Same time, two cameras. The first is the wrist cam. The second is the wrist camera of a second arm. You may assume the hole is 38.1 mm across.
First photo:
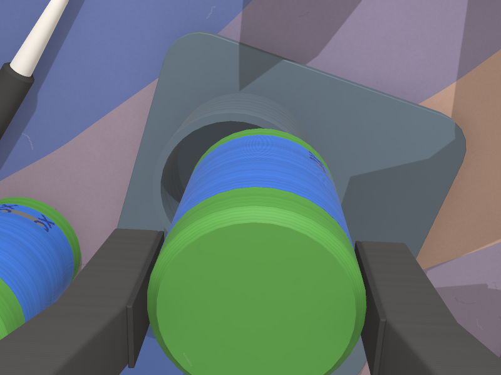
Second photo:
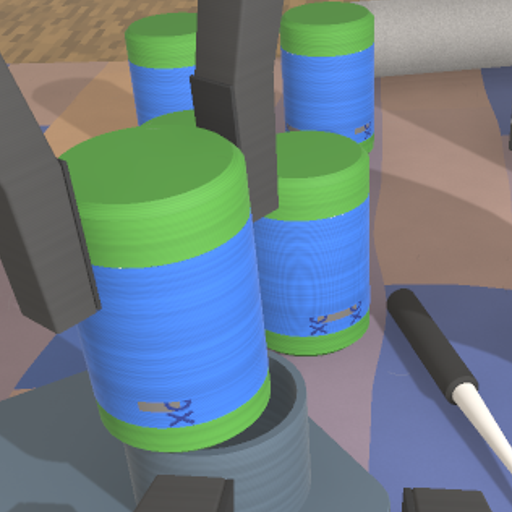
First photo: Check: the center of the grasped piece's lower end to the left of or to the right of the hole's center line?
right

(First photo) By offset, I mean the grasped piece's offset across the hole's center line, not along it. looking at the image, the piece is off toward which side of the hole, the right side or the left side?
the right side

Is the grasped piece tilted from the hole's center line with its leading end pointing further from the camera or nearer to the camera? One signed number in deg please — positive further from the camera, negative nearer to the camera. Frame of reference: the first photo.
+1

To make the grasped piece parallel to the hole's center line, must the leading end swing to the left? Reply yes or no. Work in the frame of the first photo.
no

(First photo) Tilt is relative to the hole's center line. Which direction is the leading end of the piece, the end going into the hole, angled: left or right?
left

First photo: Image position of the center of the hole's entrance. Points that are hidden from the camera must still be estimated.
(233, 193)

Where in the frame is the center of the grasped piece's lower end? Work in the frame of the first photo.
(261, 197)

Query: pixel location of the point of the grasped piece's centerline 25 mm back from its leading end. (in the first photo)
(259, 238)

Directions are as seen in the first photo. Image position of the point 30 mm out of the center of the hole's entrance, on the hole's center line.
(219, 241)

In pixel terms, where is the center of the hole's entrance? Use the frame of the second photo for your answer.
(211, 395)

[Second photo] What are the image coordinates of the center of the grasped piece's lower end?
(186, 401)

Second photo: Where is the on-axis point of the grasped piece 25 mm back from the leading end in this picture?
(168, 304)

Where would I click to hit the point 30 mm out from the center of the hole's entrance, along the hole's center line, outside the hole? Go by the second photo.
(196, 276)

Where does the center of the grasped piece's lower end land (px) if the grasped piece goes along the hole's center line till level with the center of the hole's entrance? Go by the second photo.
(188, 411)

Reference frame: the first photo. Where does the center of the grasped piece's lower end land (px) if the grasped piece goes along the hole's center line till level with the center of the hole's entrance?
(261, 194)

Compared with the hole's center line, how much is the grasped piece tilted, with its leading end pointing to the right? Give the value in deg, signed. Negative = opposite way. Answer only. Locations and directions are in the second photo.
+2

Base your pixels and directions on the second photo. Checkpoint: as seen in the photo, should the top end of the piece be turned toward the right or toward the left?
right

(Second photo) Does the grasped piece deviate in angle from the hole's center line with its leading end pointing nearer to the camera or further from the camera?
further

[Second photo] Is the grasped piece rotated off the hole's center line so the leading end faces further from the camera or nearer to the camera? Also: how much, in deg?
2° further
